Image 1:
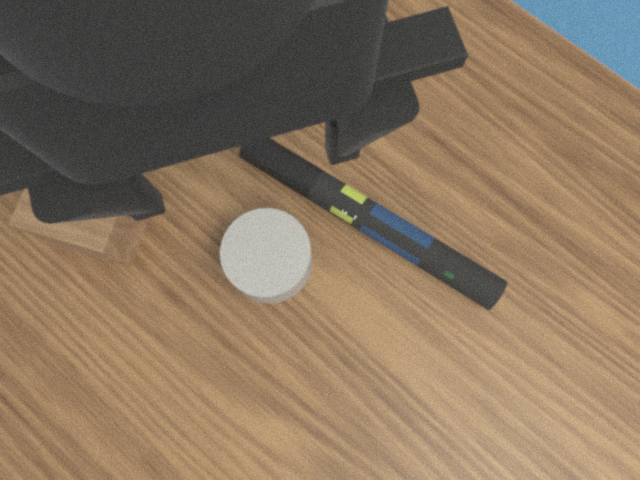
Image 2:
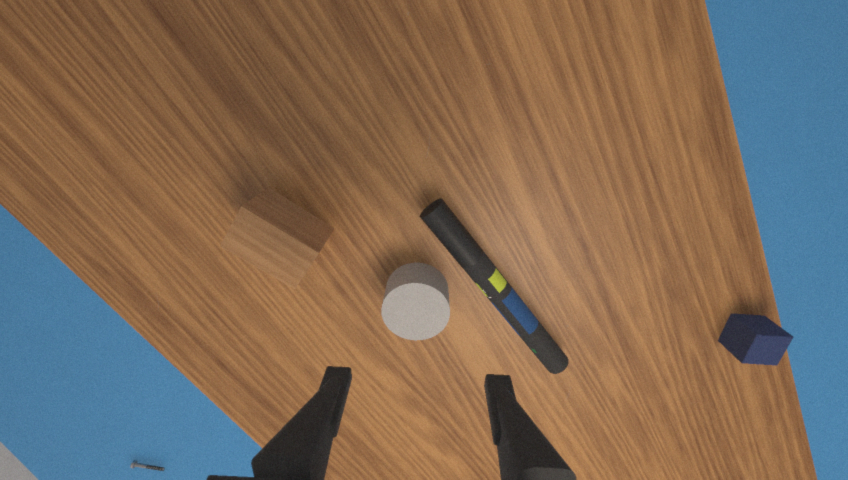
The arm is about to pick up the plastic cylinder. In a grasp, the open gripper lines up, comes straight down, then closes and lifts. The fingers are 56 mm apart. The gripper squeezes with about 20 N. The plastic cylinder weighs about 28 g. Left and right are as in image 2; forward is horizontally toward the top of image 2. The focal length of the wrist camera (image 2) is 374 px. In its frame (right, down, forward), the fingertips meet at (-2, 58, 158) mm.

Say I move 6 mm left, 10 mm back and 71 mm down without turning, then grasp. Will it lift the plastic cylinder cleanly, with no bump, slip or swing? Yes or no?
Yes

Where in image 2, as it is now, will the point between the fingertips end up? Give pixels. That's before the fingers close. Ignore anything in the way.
(413, 301)

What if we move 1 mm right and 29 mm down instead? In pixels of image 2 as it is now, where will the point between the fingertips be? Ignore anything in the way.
(423, 332)

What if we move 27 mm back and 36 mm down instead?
(420, 366)

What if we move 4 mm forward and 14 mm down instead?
(418, 347)

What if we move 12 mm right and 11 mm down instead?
(446, 359)

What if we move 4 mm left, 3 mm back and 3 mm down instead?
(408, 376)

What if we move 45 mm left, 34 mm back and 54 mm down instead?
(345, 350)

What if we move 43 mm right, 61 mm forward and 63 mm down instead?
(506, 192)
